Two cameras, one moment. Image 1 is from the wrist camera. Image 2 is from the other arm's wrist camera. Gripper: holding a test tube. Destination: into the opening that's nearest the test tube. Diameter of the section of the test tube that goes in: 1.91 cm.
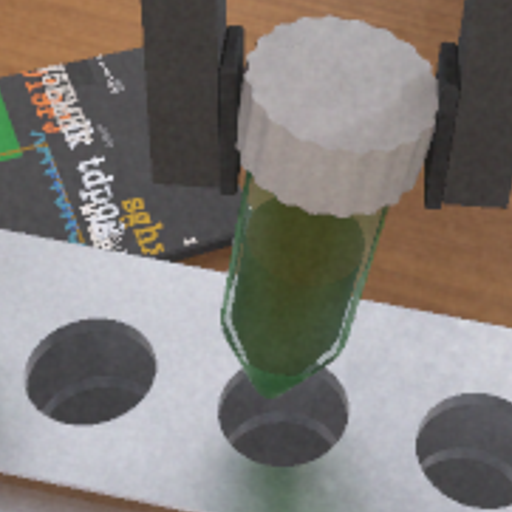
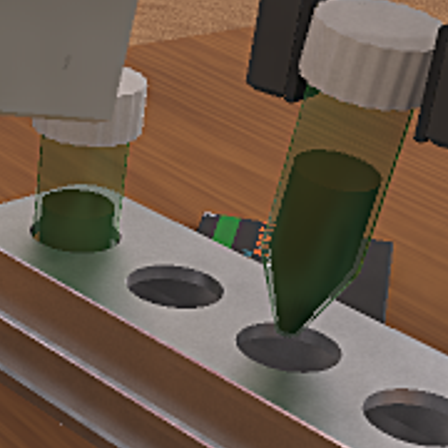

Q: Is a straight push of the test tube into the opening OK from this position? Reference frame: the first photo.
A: No. Tilt the test tube's back end 7° to the left, pivoting on its tip. Move the test tube 2.3 mm to the right and 3.3 mm nearer to the camera. Then slide it straight in.
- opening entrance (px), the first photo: [283, 408]
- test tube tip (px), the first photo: [269, 385]
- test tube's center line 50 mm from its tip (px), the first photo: [323, 168]
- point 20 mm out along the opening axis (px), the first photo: [287, 329]
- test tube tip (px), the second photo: [287, 331]
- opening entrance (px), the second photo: [288, 346]
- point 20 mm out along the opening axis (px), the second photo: [305, 255]
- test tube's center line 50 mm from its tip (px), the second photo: [358, 103]
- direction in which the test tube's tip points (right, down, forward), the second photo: [-0.10, 0.82, 0.57]
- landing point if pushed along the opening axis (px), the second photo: [286, 337]
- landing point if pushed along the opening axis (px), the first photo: [269, 390]
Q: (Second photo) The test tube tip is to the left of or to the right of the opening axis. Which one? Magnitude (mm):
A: left, 0.8 mm
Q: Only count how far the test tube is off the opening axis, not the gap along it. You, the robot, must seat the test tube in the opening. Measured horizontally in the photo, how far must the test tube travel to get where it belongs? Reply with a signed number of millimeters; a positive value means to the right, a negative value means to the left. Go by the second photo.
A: +0.8 mm
